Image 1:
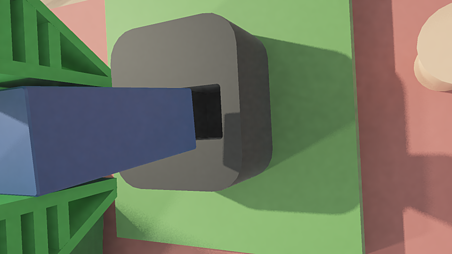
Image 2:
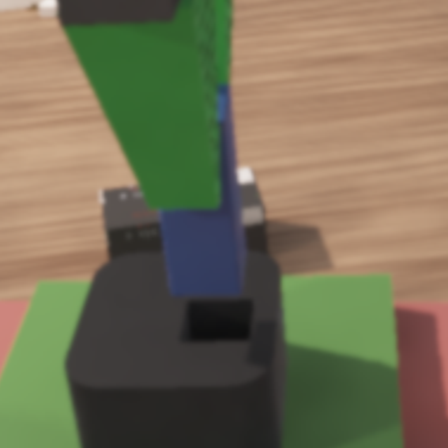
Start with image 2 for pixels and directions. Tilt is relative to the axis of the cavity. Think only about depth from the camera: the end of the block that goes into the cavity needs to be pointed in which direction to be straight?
Toward the camera
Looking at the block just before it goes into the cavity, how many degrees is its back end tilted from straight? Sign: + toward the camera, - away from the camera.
+4°
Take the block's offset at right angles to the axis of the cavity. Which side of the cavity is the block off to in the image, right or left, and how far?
Left, 1 mm
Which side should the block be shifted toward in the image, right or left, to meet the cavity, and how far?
Right, 1 mm
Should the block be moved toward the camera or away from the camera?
away from the camera
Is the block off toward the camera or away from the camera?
toward the camera
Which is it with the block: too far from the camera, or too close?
Too close to the camera, 2 mm.
